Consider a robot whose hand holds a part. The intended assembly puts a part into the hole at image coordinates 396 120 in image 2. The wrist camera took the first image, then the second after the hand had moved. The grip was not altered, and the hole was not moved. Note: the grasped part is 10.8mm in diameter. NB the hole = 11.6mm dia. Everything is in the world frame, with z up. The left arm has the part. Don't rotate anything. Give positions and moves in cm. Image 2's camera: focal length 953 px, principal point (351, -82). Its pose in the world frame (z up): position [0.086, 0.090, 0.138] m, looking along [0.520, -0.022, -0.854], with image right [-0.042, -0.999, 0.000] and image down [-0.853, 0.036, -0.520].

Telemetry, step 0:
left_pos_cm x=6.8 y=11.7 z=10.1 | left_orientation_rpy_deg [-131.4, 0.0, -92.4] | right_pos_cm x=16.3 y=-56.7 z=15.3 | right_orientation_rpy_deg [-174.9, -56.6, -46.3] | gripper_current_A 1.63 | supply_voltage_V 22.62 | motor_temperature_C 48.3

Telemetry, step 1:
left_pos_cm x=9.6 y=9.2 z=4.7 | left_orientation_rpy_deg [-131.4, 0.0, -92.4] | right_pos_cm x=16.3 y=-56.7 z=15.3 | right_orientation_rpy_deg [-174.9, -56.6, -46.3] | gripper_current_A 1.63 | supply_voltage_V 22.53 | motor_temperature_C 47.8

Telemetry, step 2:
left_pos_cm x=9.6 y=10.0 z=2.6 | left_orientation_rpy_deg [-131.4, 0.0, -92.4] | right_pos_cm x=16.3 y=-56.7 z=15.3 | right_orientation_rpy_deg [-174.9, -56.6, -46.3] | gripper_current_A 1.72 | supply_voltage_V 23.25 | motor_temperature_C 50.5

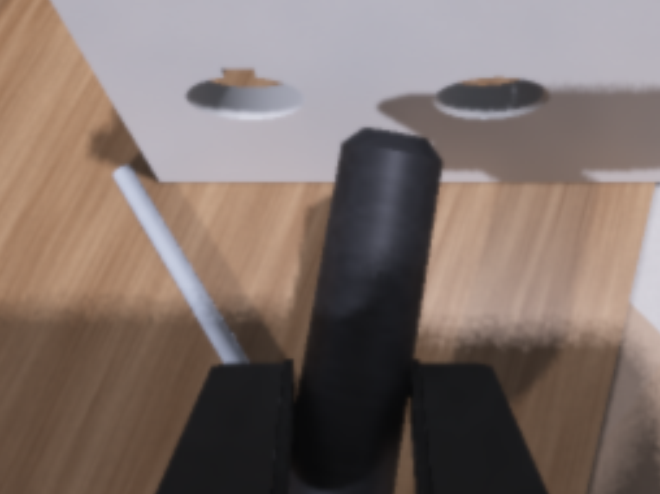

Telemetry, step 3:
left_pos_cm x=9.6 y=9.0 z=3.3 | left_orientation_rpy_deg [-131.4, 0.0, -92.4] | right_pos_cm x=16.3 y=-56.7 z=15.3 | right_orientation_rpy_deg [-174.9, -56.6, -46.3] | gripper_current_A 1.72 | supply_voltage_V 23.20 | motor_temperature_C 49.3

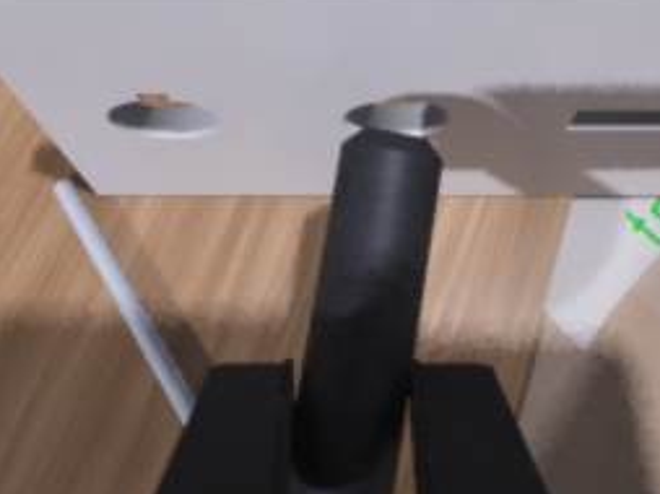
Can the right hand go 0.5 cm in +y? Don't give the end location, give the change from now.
x=0.0 y=0.5 z=0.0
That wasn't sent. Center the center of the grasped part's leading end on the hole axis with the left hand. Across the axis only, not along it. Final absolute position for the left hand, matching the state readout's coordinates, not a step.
x=9.6 y=8.9 z=2.5
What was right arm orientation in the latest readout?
[-174.9, -56.6, -46.3]
